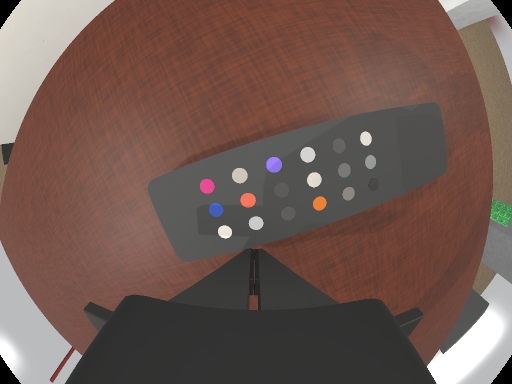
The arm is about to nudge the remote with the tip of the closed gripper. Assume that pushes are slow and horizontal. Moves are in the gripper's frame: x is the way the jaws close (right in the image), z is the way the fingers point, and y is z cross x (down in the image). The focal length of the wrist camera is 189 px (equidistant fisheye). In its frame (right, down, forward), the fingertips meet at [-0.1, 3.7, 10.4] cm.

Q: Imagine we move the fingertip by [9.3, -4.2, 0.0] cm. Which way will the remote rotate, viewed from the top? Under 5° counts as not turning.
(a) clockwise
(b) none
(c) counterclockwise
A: b
